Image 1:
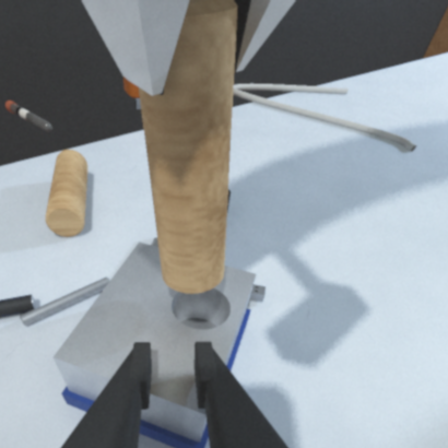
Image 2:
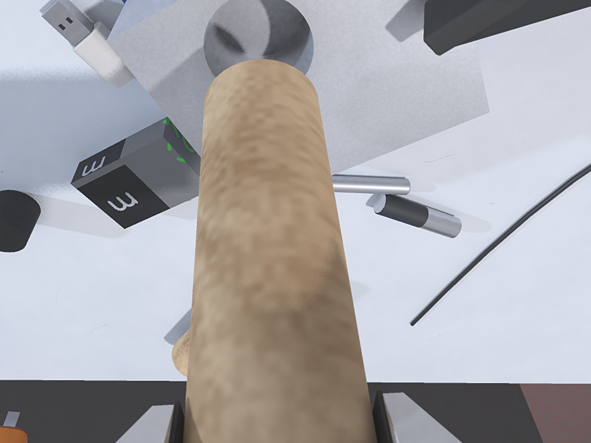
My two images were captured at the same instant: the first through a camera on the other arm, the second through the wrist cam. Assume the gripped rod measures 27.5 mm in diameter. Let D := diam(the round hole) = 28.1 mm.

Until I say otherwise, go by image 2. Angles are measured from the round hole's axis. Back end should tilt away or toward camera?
toward
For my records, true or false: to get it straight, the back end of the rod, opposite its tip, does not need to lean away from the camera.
True
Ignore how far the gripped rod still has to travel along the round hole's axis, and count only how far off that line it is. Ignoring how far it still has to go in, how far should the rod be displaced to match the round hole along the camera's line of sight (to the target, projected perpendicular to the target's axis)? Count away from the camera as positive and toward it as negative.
-7 mm
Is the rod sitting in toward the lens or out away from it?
out
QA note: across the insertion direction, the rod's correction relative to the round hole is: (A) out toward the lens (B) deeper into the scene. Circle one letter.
A
